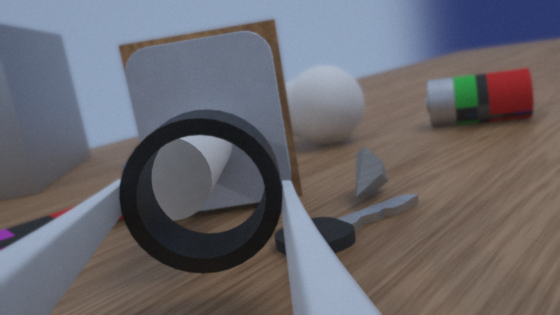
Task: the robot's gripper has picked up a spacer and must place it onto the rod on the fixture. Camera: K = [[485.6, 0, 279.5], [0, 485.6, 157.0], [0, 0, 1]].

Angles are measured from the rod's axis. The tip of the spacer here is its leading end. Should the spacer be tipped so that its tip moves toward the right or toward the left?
Its tip should move toward the right.

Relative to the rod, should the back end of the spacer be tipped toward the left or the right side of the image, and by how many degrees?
Toward the left side, 3 degrees

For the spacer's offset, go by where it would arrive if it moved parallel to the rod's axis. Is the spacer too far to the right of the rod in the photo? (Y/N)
Y

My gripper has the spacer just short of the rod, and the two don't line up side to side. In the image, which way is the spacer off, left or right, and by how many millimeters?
Right, 11.9 mm

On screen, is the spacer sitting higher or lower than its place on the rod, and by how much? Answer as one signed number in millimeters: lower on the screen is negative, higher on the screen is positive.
+2.9 mm
